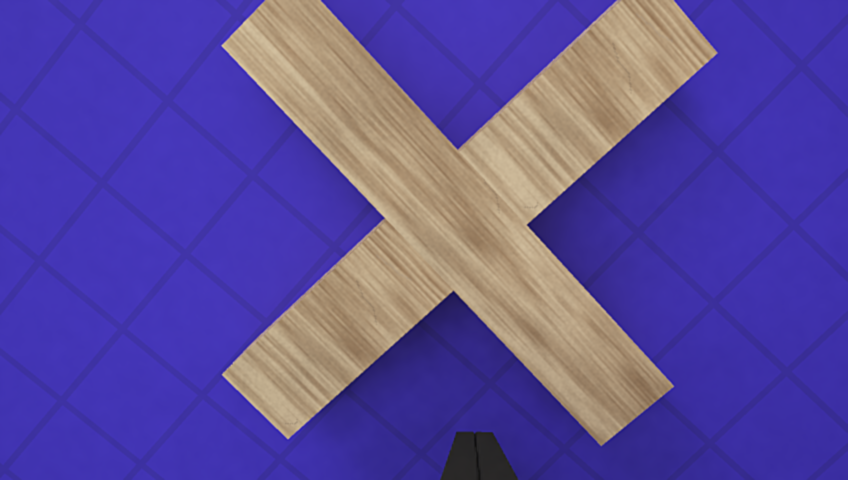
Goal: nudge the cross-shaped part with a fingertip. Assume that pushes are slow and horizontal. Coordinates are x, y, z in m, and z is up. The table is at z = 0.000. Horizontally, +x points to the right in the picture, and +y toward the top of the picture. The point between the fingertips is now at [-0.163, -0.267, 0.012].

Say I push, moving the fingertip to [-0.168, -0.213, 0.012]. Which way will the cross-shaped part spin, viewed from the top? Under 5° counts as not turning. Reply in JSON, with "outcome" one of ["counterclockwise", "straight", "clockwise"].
{"outcome": "straight"}
